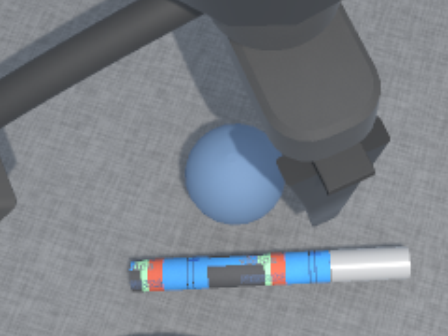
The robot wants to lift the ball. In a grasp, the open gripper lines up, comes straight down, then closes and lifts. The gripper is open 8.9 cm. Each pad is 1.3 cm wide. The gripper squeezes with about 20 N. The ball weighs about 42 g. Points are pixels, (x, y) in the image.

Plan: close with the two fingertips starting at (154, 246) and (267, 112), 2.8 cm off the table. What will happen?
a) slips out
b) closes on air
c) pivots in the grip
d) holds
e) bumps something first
d
